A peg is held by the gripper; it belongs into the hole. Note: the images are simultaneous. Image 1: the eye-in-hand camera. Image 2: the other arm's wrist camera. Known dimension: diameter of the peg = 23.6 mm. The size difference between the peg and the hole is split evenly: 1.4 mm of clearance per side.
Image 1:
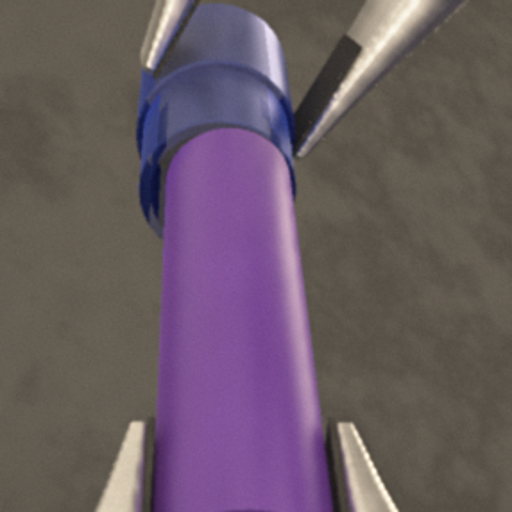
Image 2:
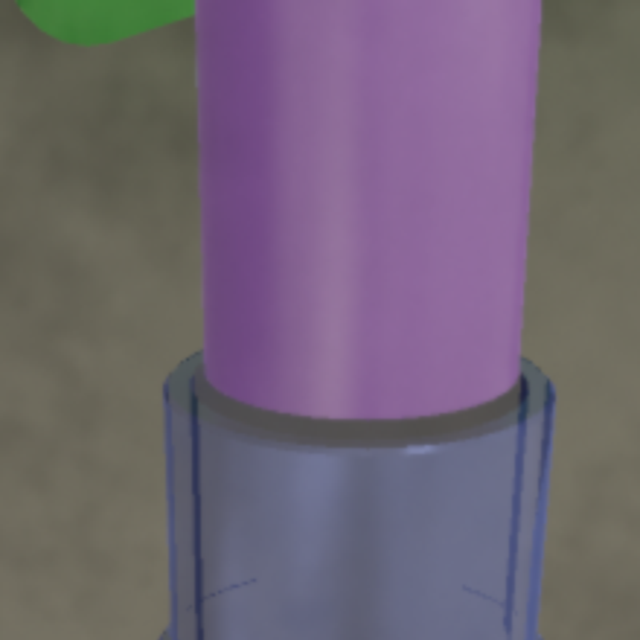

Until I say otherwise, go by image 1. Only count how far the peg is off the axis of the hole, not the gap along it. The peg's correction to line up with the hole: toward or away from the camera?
Away

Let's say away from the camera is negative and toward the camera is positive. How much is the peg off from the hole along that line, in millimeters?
+3.0 mm

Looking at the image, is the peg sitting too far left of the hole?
No

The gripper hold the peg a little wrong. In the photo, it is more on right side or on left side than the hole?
Right side
